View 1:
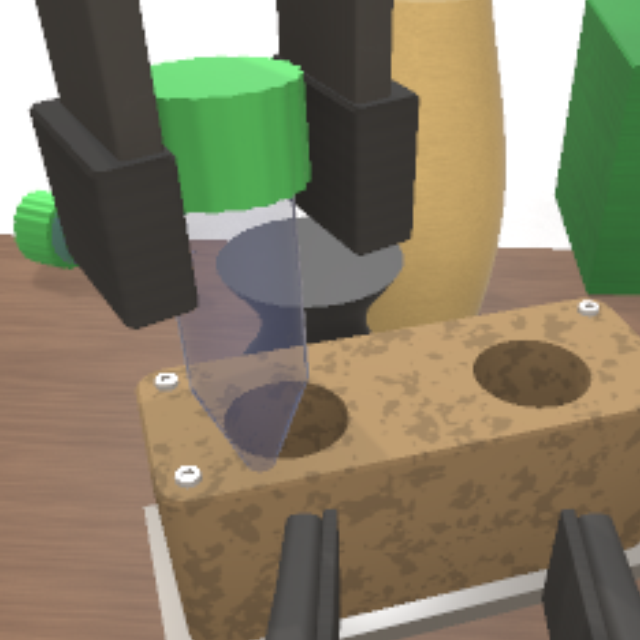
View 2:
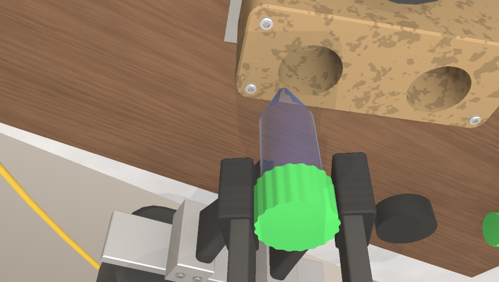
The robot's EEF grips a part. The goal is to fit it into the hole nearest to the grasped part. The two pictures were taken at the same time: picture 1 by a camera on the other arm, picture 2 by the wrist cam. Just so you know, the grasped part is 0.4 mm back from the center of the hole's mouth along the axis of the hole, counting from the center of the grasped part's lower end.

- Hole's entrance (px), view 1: (286, 418)
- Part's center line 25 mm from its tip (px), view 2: (288, 144)
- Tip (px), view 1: (261, 463)
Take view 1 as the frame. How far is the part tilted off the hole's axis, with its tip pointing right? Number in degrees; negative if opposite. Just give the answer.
1
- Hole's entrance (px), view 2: (310, 71)
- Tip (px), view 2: (283, 92)
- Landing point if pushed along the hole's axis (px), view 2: (283, 92)
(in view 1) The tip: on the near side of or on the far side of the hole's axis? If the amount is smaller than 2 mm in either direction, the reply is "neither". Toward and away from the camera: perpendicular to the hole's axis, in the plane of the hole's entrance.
Near side
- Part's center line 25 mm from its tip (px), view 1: (241, 316)
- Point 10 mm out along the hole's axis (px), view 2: (312, 92)
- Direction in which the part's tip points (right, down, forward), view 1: [0.03, 0.78, 0.63]
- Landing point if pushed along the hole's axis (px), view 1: (261, 465)
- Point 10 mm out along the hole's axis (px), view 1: (282, 368)
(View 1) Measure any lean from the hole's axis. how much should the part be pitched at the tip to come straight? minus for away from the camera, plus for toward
-5°
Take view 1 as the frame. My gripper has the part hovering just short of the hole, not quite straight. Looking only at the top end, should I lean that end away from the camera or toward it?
Toward the camera.
